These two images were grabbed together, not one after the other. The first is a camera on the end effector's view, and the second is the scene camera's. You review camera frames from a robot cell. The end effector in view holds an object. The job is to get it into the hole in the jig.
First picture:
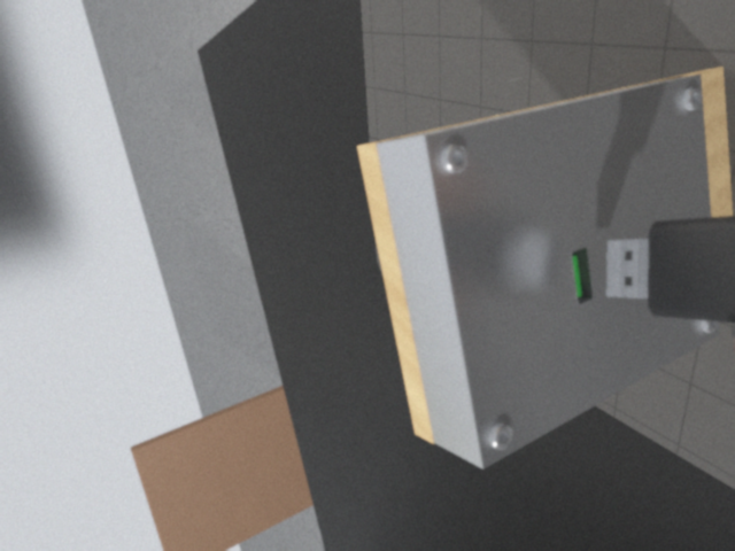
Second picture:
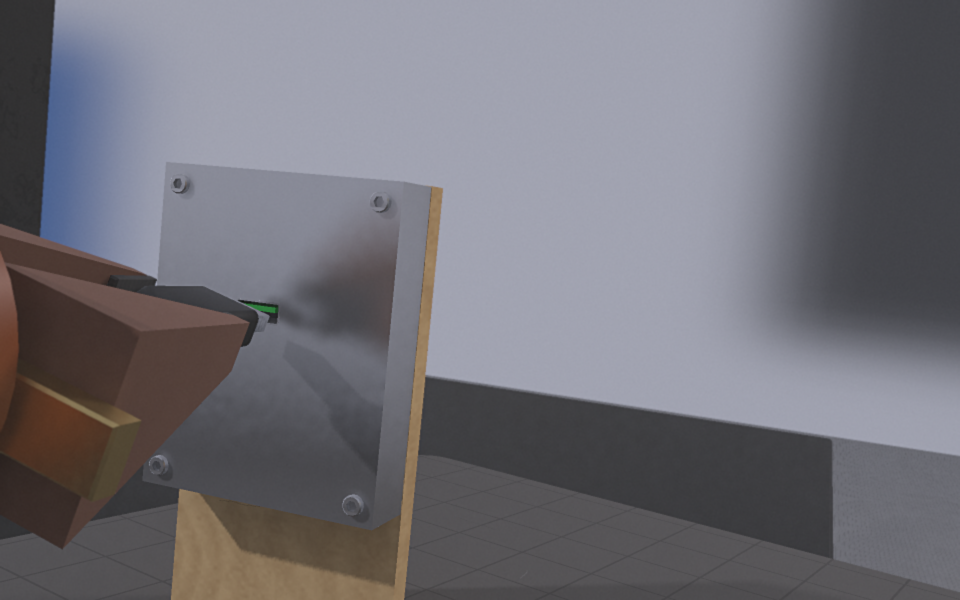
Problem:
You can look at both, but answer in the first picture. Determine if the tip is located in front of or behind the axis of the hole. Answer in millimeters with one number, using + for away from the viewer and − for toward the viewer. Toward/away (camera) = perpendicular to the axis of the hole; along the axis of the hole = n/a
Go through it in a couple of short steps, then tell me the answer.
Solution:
The first picture: tip at [613, 268], hole at [582, 276]
The second picture: tip at [247, 314], hole at [257, 311]
Let g be the gap along the axis, d the offset away from the first picture's camera, and s the offset downward in the first picture
s ≈ -2.4 mm
In the first picture it looks 6.1 mm out along the axis: 0.77 g + 0.64 d + 0.01 s = 6.1
In the second picture it looks 0.5 mm across the axis (down is positive): 0.86 d - 0.52 s = 0.5
Solving: g = 8.7 mm, d = -0.9 mm
Answer: -0.9

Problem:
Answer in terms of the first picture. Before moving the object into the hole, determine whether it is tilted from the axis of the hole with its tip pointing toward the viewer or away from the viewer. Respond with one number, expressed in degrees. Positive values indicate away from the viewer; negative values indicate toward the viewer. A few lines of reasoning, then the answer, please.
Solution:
Tip at [613, 268]
20 mm back along its center line: [701, 269]
If it were straight, that would be at [704, 277]
The difference has a component of 3.6 px toward the viewer
At about 3.1 px/mm, that's 3.6 / 3.1 = 1.2 mm
Its rear end leans asin(1.2 / 20) = 3° that way, so its tip points away from the viewer
Answer: 3

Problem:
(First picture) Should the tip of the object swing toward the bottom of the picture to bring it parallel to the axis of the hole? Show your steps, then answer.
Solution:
Tip at [613, 268]
20 mm back along its center line: [701, 269]
If it were straight, that would be at [704, 277]
The difference has a component of 7.8 px toward the top of the picture
At about 5.35 px/mm, that's 7.8 / 5.35 = 1.5 mm
Its rear end leans asin(1.5 / 20) = 4° that way, so its tip points toward the bottom of the picture
Answer: no

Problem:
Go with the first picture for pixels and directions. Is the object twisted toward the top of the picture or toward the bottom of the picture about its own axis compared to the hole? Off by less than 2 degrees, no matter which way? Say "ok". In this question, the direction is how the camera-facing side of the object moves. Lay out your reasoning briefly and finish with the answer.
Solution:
Across its tip, its midline runs from [613, 296] to [613, 240]
Matched to the hole, that would run from [618, 295] to [608, 241]
So it's rolled about 16° toward the top of the picture
Answer: up

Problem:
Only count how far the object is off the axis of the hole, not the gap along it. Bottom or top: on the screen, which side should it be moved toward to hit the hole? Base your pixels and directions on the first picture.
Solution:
bottom

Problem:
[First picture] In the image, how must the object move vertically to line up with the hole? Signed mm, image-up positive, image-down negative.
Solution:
-2.4 mm
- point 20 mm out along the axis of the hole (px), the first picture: [662, 285]
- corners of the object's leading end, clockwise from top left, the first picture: [606, 240], [621, 240], [620, 296], [605, 296]
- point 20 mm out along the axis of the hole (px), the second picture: [211, 315]
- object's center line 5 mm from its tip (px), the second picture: [237, 315]
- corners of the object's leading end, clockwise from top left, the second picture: [230, 297], [270, 315], [264, 332], [224, 313]
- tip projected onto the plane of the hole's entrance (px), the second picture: [265, 313]
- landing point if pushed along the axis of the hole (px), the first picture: [581, 265]
